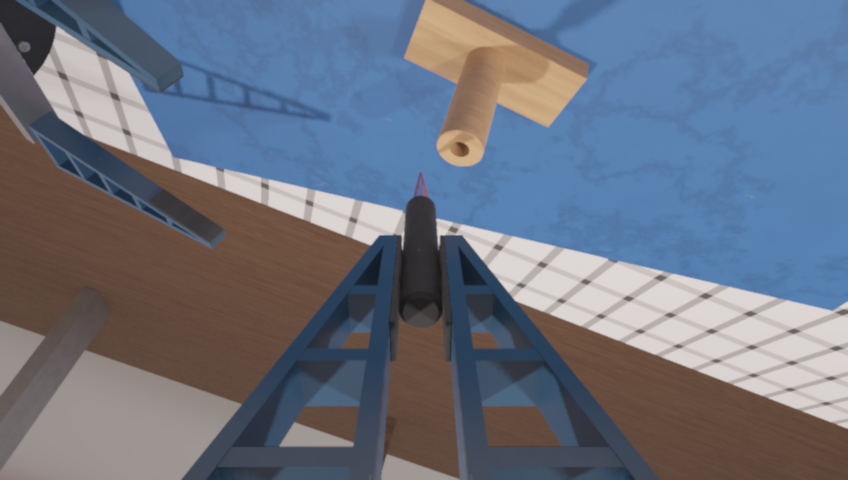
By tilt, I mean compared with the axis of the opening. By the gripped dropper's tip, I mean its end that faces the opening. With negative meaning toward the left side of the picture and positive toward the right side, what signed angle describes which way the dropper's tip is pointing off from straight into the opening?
-7°
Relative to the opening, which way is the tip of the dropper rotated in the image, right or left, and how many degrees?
Left, 7 degrees
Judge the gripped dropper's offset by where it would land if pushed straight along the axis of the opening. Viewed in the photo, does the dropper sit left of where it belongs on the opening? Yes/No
Yes
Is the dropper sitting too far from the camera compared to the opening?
Yes
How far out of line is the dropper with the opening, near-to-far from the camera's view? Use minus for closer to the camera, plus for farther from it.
+6.6 mm
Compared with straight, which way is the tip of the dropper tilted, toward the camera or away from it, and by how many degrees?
Away from the camera, 30°
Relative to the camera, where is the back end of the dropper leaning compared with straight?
Toward the camera
